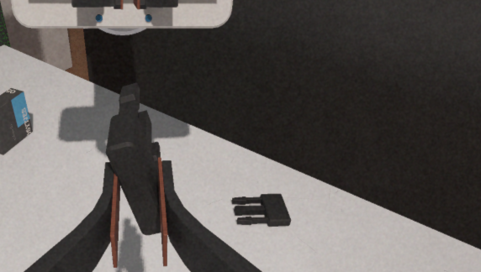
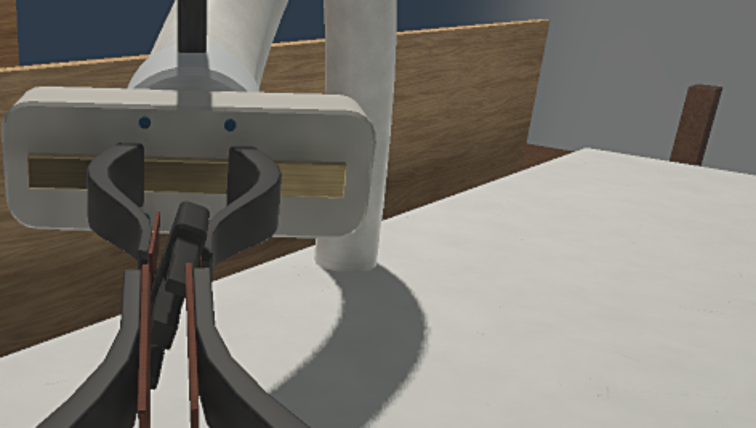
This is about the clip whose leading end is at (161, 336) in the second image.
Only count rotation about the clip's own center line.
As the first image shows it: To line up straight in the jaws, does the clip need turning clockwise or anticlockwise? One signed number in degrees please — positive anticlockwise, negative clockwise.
-17
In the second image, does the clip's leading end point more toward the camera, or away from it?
Toward
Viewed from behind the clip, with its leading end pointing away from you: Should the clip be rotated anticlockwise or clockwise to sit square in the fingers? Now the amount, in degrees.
Clockwise, 17 degrees
